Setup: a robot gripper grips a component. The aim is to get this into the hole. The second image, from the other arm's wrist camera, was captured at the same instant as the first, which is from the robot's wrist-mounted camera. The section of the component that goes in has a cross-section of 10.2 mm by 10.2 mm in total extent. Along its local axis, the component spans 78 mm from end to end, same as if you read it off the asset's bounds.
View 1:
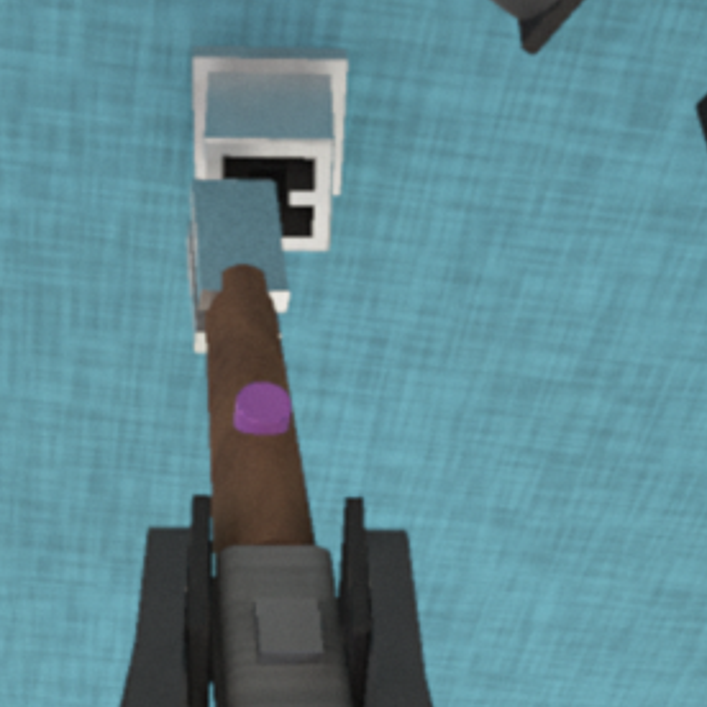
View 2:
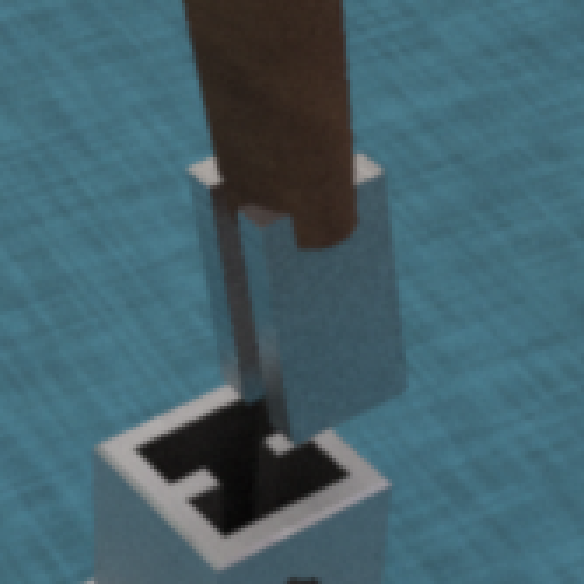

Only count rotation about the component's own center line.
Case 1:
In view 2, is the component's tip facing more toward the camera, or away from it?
away
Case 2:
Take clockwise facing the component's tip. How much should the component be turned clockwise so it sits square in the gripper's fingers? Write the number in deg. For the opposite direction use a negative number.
6
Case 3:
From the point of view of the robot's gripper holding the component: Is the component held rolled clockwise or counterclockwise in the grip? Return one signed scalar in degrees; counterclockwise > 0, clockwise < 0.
-6
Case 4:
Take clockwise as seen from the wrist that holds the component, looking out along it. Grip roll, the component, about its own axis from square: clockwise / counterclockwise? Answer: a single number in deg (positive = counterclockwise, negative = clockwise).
-6
